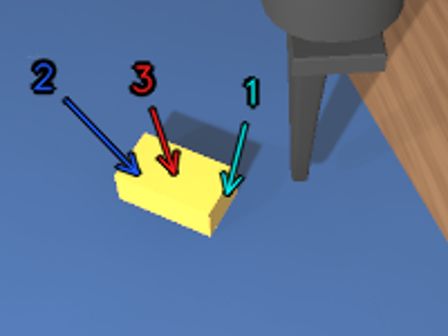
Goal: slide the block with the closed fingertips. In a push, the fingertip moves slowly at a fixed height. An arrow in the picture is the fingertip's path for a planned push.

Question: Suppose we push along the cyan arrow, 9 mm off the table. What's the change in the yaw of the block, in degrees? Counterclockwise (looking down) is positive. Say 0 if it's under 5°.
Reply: -27
